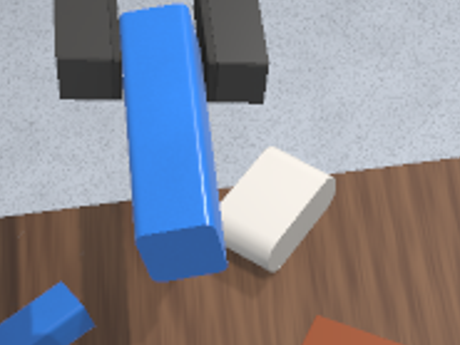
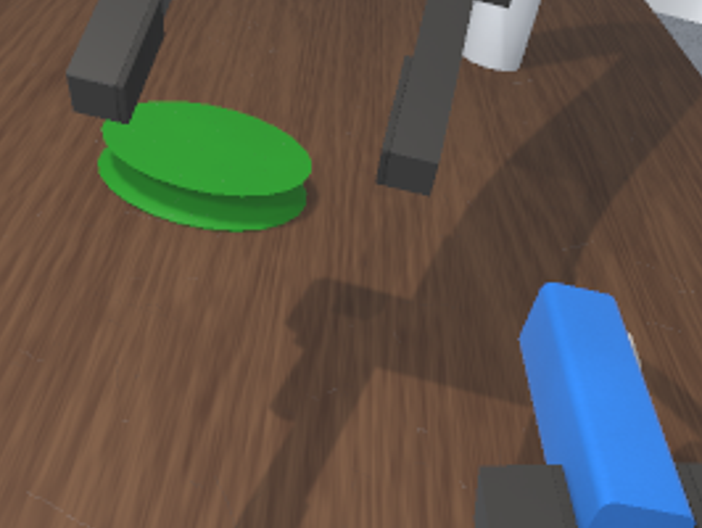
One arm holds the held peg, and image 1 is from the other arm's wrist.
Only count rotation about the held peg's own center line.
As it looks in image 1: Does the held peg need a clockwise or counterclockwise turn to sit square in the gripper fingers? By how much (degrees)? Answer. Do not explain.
Clockwise, 15°
